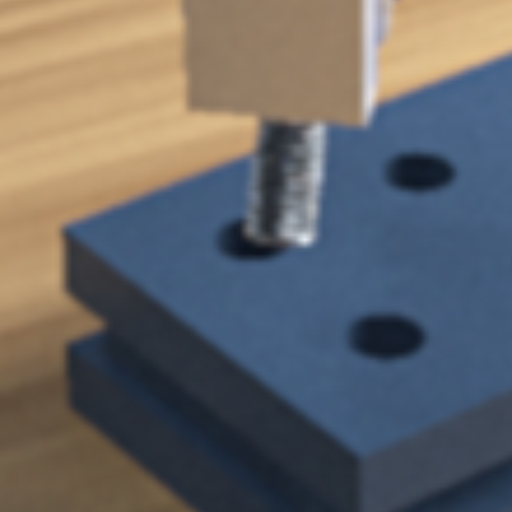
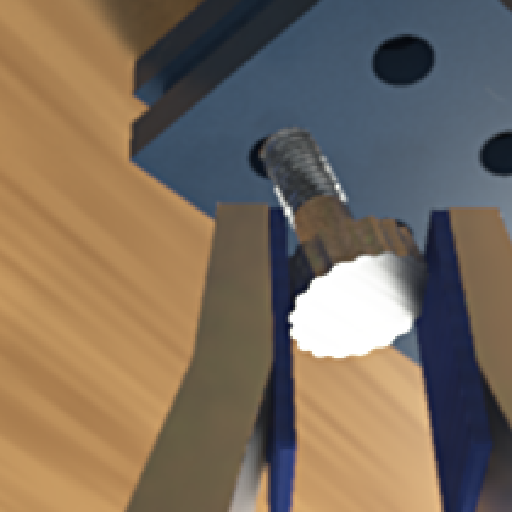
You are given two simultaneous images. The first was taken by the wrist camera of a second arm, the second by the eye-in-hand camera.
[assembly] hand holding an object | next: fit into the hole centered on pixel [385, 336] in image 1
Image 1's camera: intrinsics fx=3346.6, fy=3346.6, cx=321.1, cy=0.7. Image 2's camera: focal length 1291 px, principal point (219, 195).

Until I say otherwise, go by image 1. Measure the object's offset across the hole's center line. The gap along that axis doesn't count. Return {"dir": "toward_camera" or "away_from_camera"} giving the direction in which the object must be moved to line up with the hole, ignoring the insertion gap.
{"dir": "toward_camera"}
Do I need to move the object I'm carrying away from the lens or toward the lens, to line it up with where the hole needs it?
I need to move it toward the lens.
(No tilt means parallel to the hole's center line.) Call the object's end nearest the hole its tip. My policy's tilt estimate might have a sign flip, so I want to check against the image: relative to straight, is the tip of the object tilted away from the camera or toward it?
The tip is tilted toward the camera.
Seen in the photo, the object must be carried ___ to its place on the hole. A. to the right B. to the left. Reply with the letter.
A
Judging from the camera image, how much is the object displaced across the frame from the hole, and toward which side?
9 mm toward the left
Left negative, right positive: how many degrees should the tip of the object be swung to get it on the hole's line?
5.5°
